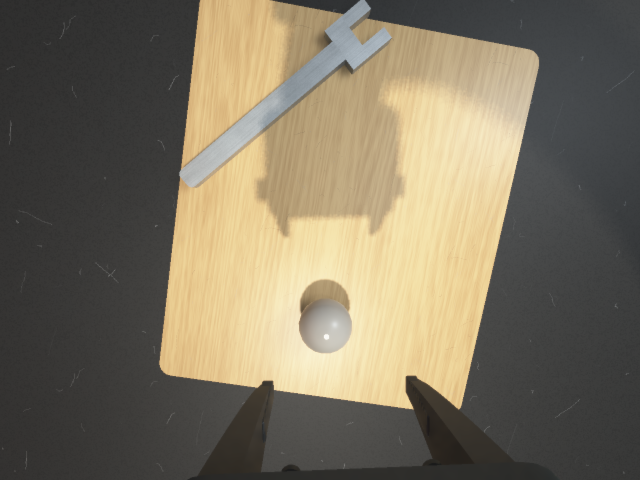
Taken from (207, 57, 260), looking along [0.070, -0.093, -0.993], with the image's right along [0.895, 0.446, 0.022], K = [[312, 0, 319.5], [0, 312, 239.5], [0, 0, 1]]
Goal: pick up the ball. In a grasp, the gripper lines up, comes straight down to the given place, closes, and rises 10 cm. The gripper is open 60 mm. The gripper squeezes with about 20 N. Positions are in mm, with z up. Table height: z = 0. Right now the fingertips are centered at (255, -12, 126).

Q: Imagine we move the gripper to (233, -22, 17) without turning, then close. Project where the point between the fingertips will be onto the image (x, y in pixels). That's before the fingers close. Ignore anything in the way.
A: (298, 307)

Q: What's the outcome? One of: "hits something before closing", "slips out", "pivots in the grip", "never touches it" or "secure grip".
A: hits something before closing
